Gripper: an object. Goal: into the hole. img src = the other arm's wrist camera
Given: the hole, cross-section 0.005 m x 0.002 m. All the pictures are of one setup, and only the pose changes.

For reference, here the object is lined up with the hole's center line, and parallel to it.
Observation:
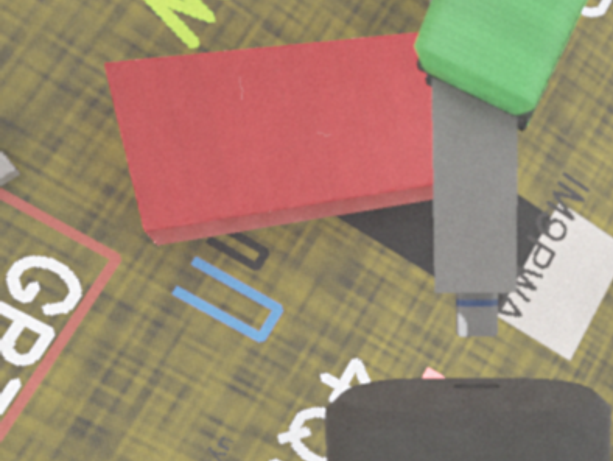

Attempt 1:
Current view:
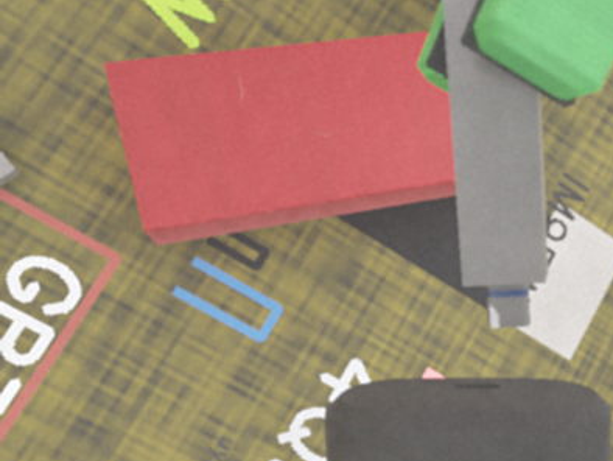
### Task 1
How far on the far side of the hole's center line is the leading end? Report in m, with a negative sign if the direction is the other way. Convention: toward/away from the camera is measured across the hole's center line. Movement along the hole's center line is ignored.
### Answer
-0.0012
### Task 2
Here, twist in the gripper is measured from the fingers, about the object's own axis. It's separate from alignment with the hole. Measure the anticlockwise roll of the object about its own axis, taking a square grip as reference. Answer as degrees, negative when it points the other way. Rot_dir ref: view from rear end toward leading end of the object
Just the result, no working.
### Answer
-28
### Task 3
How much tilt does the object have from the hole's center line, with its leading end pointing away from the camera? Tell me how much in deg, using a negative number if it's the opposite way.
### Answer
3
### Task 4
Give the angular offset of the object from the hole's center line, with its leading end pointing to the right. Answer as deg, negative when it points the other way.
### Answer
3
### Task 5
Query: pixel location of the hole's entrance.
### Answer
(477, 386)

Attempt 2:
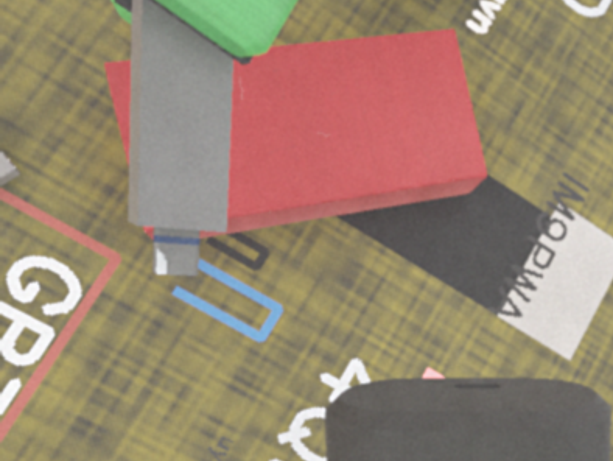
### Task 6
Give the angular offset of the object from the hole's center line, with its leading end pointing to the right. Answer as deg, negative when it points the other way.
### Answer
-6
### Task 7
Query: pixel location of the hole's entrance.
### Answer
(477, 386)

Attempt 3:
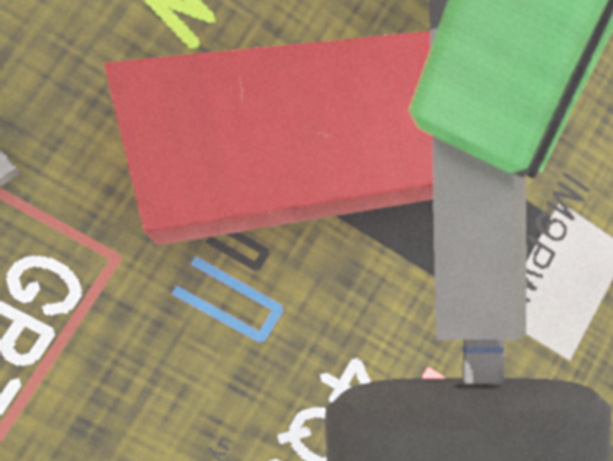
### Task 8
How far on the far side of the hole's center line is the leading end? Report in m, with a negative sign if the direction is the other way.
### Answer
-0.0010
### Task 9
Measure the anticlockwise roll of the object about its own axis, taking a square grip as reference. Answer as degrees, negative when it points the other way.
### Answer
-4
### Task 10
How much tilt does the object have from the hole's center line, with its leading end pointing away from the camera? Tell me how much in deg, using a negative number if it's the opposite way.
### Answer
-5
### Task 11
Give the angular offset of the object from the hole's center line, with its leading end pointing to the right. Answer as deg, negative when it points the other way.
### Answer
1
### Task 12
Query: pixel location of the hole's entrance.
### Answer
(477, 386)

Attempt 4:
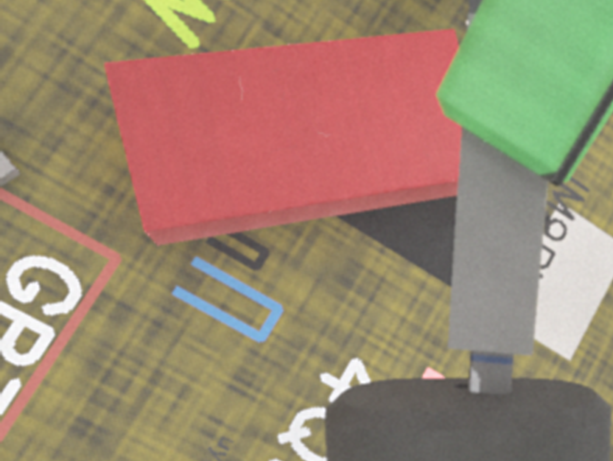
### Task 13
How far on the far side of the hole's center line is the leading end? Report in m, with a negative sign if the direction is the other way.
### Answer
-0.0036
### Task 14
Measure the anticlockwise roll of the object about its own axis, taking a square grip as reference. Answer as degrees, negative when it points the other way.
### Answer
5
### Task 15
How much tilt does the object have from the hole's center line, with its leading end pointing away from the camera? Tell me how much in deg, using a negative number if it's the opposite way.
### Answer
1
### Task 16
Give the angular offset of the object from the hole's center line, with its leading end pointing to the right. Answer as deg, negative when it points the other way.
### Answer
-4
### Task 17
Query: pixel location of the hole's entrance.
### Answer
(477, 386)

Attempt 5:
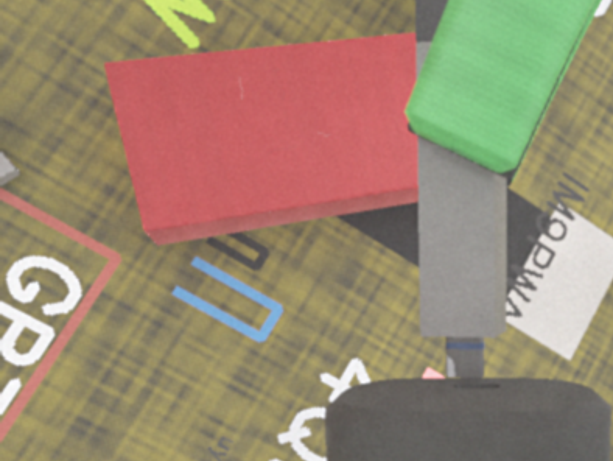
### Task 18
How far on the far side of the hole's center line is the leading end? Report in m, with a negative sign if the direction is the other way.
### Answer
0.0038
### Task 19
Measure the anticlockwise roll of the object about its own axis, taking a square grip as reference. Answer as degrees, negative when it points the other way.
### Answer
-11
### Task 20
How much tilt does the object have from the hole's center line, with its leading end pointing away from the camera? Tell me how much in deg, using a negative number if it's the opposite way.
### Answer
-3
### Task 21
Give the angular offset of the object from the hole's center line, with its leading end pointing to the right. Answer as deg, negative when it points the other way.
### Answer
0
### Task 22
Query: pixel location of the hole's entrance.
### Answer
(477, 386)

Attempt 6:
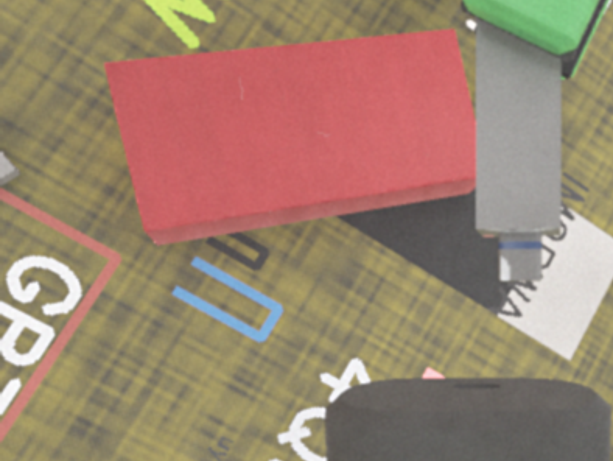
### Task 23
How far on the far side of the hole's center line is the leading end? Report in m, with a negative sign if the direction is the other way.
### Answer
-0.0020
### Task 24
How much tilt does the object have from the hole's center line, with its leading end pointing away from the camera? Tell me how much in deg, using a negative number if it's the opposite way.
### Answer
-8
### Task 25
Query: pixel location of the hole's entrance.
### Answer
(477, 386)

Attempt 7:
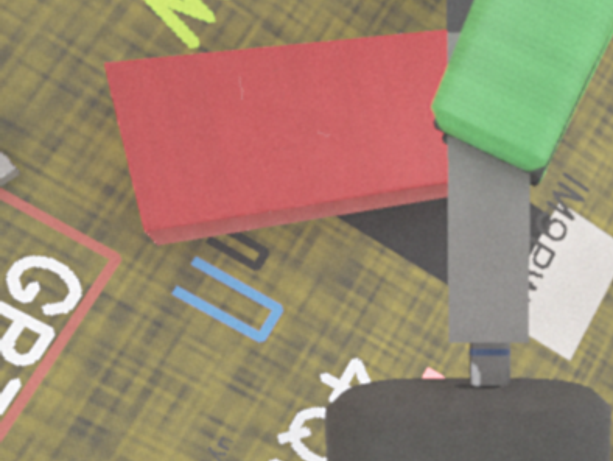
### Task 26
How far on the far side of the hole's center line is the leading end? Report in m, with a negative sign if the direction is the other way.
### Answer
0.0000
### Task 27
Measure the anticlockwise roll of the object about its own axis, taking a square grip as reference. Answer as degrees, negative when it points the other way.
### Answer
0
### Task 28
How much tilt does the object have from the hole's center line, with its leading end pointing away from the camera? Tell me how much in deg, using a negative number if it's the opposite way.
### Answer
-4
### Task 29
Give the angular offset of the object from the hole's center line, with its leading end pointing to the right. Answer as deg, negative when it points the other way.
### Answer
0
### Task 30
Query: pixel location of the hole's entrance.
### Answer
(477, 386)
